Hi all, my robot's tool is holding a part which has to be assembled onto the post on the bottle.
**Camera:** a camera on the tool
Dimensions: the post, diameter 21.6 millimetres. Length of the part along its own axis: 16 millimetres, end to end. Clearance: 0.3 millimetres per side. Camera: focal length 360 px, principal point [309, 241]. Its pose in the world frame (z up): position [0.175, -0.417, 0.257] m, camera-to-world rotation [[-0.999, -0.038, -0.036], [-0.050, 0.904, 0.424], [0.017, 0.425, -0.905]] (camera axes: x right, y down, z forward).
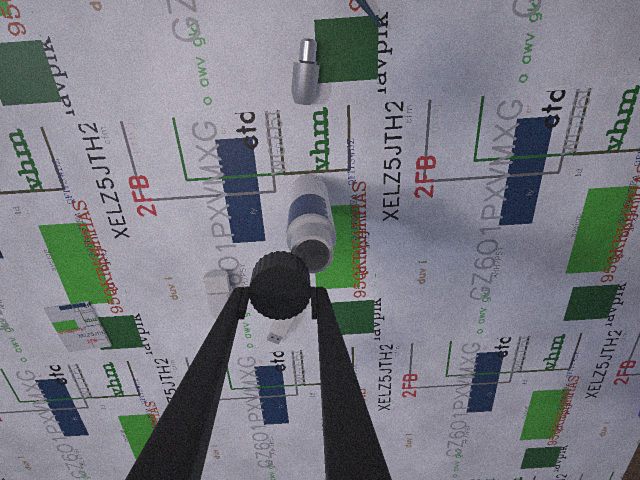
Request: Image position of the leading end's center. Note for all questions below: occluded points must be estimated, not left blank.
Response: [281, 276]
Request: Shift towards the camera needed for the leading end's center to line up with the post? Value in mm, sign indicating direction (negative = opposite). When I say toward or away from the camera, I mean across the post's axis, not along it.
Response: 7.2
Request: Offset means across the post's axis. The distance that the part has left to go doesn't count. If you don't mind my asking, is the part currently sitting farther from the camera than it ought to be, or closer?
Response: farther
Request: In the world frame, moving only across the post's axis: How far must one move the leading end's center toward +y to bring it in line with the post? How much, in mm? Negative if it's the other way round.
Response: -7.4
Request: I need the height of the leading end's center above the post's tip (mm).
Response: 9.7
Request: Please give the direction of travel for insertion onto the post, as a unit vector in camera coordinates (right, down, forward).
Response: [-0.02, -0.43, 0.90]
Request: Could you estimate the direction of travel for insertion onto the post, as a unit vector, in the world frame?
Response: [0.00, 0.00, -1.00]
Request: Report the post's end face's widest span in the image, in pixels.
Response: 41
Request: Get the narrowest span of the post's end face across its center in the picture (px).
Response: 36
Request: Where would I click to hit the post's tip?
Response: [312, 255]
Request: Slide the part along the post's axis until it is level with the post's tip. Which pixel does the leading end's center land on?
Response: [282, 267]
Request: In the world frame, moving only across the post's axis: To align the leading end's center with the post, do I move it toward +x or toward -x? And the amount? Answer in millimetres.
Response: 15.0 mm -x
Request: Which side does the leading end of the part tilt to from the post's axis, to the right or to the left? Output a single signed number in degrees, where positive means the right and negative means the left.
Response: -1
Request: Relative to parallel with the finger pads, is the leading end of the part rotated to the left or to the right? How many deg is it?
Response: 1° left
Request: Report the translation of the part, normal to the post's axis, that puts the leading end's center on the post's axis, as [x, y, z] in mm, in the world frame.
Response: [-15.0, -7.4, 0.0]
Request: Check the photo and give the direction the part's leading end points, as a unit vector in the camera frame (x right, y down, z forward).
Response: [-0.04, -0.39, 0.92]
